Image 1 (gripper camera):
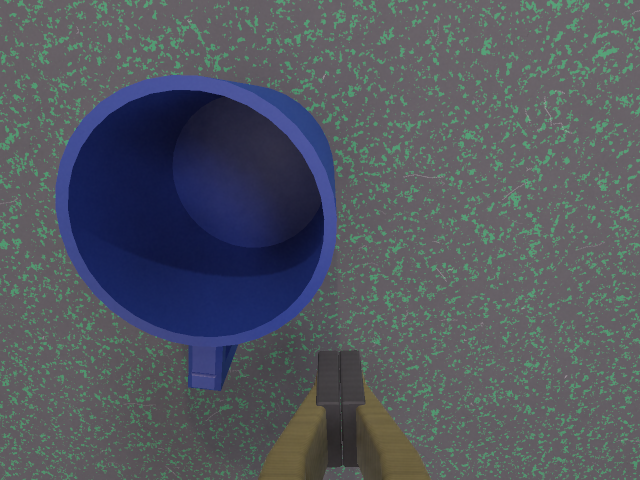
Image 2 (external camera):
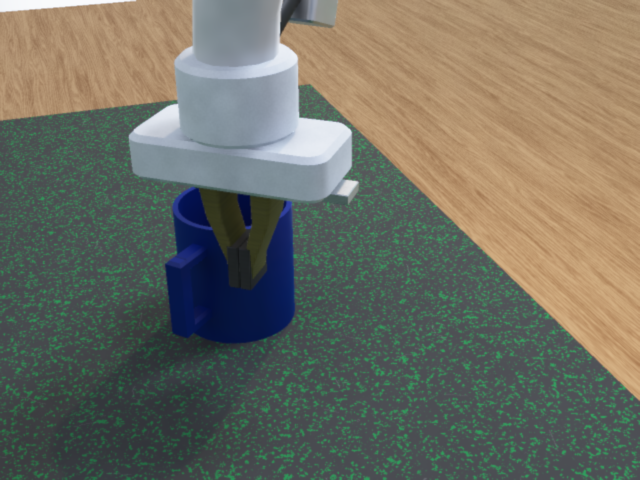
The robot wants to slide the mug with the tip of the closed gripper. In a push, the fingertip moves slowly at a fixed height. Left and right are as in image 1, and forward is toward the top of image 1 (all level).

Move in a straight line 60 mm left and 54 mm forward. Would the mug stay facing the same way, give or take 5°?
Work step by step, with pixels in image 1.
The push goes from [339, 379] to [156, 235].
In image 1, it goes mostly left.
The center of mass is at [233, 204]. Projected to the push's height, it's at [210, 230].
The push's line passes below the center of mass.
Pushing left, below the center of mass, turns it clockwise.
Answer: No

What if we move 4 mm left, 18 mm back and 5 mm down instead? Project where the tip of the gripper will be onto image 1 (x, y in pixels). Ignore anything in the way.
[327, 410]

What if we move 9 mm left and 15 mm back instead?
[315, 413]

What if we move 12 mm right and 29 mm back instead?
[371, 444]
